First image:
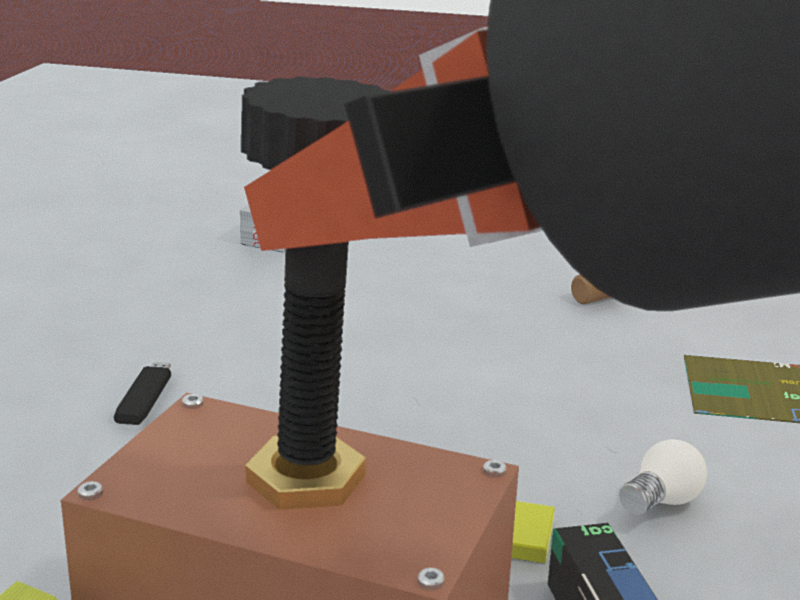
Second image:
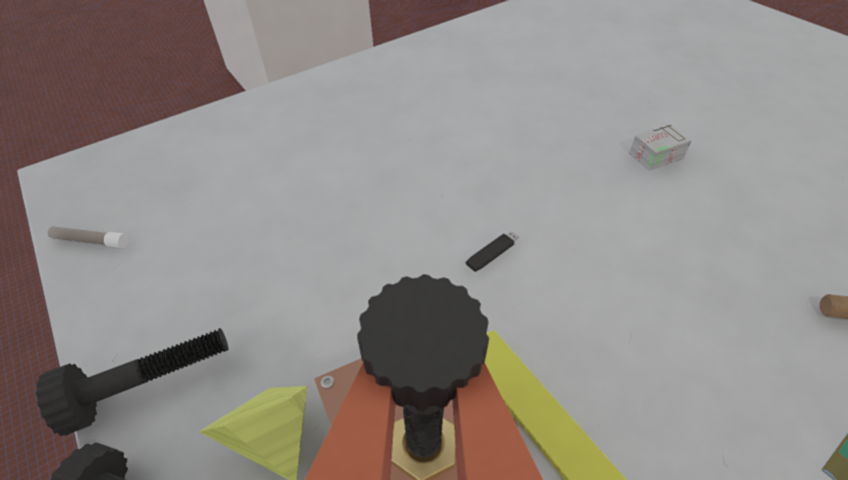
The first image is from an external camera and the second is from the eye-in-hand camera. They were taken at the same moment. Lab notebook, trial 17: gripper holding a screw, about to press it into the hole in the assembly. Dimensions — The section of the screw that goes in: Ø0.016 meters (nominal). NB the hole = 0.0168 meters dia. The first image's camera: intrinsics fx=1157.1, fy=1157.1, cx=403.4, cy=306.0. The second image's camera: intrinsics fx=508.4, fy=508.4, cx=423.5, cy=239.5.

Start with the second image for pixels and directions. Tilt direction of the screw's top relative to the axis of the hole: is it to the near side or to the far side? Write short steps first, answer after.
If it were straight, the screw would be seen about 21° from end-on
It's seen about 18° from end-on
Its top leans 21 - 18 = 3° to the near side, so its tip points to the far side
So: near side
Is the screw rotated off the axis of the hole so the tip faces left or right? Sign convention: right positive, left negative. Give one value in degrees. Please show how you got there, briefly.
Tip at (423, 439)
50 mm back along its center line: (423, 393)
If it were straight, that would be at (419, 387)
The difference has a component of 3.2 px right
At about 2.77 px/mm, that's 3.2 / 2.77 = 1.2 mm
Its top leans asin(1.2 / 50) = 1° that way, so its tip points left
So: -1
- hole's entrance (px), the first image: (306, 460)
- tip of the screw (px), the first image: (306, 450)
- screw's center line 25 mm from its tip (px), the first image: (310, 368)
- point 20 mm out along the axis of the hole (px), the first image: (305, 394)
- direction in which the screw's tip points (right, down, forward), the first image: [-0.08, 0.90, 0.42]
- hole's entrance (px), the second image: (423, 441)
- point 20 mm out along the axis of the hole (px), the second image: (422, 423)
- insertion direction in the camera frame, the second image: [0.03, 0.67, 0.74]
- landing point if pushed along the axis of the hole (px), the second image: (423, 441)
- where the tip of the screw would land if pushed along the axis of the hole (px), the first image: (306, 460)
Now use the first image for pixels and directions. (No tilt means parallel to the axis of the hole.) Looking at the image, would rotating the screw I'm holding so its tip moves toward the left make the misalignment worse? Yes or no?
Yes
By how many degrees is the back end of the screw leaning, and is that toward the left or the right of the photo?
3°, toward the right.
